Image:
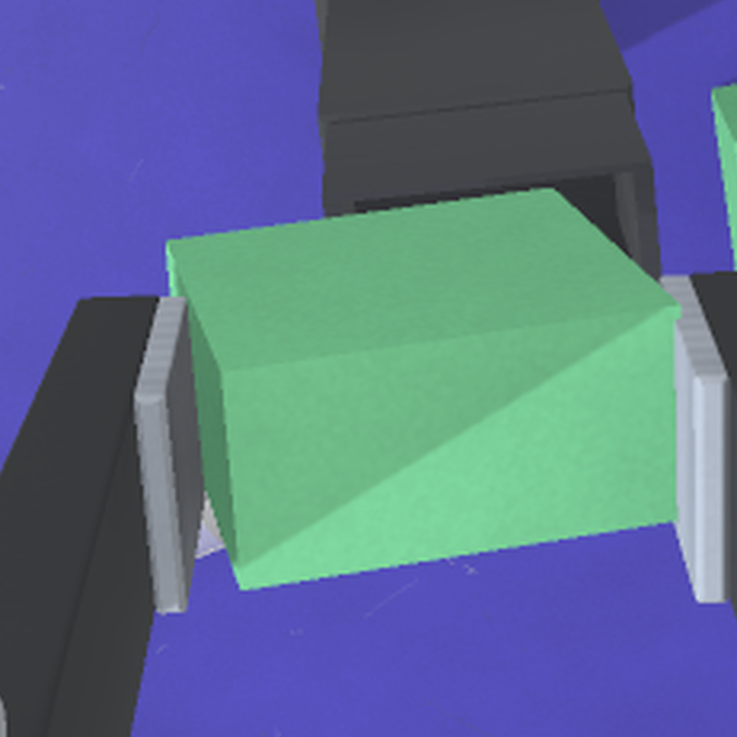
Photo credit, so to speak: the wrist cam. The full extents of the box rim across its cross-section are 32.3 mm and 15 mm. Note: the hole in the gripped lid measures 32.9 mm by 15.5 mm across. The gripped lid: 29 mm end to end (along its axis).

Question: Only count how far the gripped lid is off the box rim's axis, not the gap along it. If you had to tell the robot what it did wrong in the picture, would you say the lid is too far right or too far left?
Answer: I'd say it's too far left.
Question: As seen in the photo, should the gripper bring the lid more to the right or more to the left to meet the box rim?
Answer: It should bring it more to the right.
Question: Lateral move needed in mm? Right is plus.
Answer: 12.3 mm
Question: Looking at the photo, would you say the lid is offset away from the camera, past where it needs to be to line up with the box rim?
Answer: No
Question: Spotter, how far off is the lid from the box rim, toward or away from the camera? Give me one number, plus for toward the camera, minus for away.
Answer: +2.1 mm
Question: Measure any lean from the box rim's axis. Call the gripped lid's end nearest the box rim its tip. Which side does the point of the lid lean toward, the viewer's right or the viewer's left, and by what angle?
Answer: The viewer's left, 14.5°
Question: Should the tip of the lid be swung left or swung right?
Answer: It should be swung right.
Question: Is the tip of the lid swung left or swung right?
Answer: It's swung left.
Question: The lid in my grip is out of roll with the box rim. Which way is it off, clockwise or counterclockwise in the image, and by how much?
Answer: Clockwise, by 3.6°.
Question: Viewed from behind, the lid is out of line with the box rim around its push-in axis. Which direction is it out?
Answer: Clockwise
